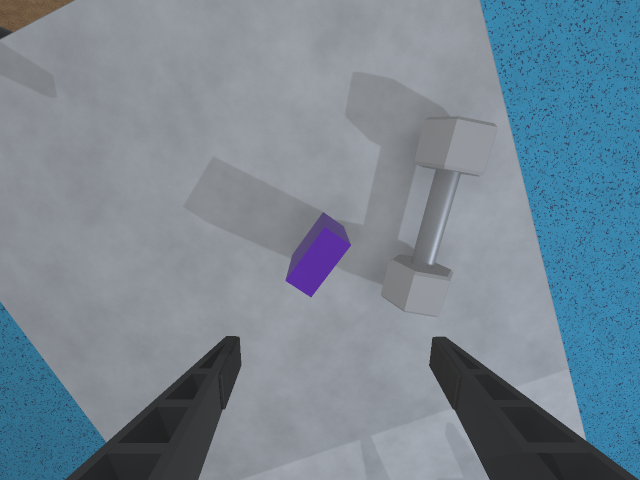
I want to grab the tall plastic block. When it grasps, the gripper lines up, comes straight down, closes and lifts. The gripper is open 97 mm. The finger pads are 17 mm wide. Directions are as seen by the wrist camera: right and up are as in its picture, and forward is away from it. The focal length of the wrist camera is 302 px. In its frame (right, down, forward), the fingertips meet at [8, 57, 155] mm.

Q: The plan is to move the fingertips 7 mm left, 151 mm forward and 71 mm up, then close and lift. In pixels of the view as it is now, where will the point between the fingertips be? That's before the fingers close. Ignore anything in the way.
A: [320, 226]

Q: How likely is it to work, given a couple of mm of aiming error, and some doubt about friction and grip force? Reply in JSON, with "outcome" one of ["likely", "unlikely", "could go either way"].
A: {"outcome": "could go either way"}
